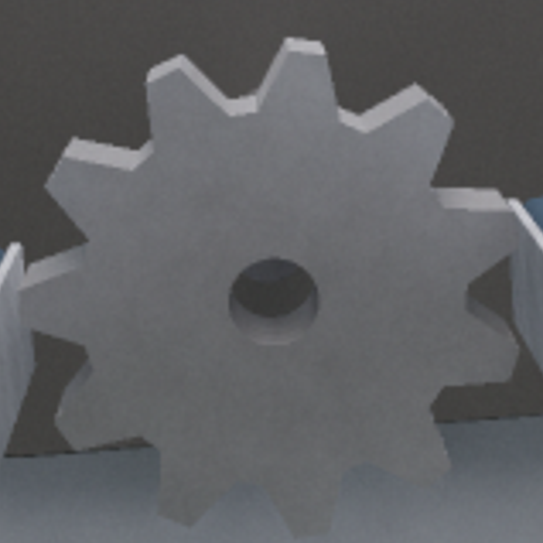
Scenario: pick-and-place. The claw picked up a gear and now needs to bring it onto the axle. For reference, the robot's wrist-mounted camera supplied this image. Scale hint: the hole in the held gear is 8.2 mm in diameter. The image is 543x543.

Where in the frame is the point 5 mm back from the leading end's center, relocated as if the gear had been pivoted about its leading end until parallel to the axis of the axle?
[271, 294]
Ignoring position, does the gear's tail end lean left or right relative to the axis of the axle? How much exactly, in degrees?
right, 1°
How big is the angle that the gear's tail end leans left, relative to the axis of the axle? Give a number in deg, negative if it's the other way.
-1
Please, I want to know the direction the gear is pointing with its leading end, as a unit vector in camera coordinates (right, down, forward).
[-0.04, -0.19, 0.98]
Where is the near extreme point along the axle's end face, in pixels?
[267, 214]
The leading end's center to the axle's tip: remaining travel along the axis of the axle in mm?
1.8 mm
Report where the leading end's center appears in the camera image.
[271, 275]
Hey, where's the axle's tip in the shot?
[268, 248]
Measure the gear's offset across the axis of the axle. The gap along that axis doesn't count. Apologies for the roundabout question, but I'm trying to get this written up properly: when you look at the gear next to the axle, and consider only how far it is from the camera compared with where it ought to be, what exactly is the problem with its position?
It's too far from the camera
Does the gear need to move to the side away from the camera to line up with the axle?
No
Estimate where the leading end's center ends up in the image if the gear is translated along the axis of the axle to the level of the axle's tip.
[271, 269]
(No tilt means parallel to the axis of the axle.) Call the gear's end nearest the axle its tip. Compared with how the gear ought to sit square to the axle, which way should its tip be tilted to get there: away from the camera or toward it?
Toward it
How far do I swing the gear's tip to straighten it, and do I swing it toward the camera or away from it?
4°, toward the camera
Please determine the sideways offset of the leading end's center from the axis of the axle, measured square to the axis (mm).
2.2 mm
